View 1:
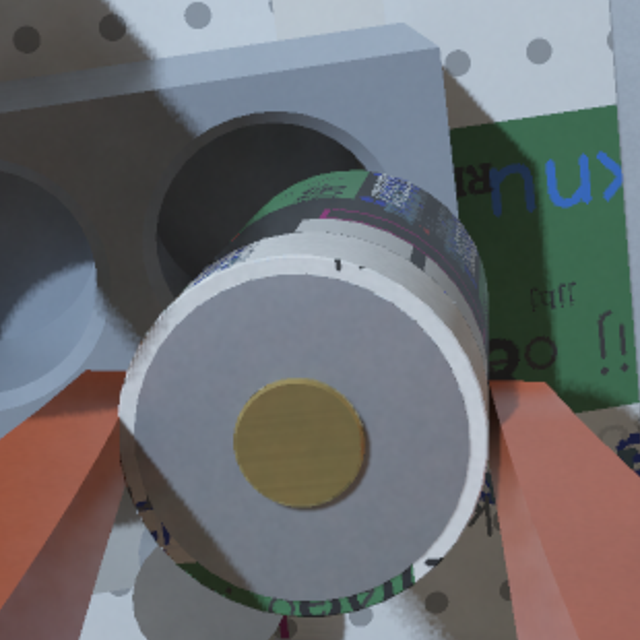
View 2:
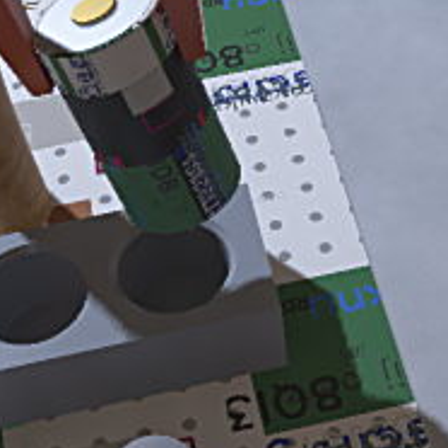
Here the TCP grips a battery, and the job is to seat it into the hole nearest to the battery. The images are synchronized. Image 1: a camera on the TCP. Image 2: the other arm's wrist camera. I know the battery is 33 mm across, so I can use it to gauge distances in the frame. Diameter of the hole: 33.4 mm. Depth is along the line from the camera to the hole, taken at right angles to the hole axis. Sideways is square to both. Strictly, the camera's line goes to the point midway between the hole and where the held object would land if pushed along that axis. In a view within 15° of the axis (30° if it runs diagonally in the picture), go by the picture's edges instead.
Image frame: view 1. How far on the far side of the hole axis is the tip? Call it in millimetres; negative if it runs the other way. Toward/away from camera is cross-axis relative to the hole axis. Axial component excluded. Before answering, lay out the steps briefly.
View 1: tip at (355, 300), hole at (273, 240)
View 2: tip at (183, 188), hole at (172, 261)
Let g be the gap along the axis, d the offset away from view 1's camera, and s the offset to the right in view 1
s ≈ 6.6 mm
In view 1 it looks 10.8 mm out along the axis: 0.27 g + 0.96 d - 0.05 s = 10.8
In view 2 it looks 18.5 mm out along the axis: 0.64 g - 0.74 d + 0.21 s = 18.5
Solving: g = 30.3 mm, d = 3.1 mm
Final answer: 3.1
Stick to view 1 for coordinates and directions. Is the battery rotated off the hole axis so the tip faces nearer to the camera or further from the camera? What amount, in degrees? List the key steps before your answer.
Tip at (355, 300)
50 mm back along its center line: (313, 407)
If it were straight, that would be at (434, 453)
The difference has a component of 85.6 px nearer to the camera
At about 9.78 px/mm, that's 85.6 / 9.78 = 8.8 mm
Its tail end leans asin(8.8 / 50) = 10° that way, so its tip points further from the camera
Final answer: further, 10 degrees
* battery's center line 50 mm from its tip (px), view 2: (111, 46)
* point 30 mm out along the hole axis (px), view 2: (157, 192)
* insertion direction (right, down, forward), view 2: [0.02, 0.60, 0.80]
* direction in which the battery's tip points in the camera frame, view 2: [0.26, 0.63, 0.73]
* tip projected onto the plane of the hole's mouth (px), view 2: (197, 259)
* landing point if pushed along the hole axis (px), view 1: (324, 239)
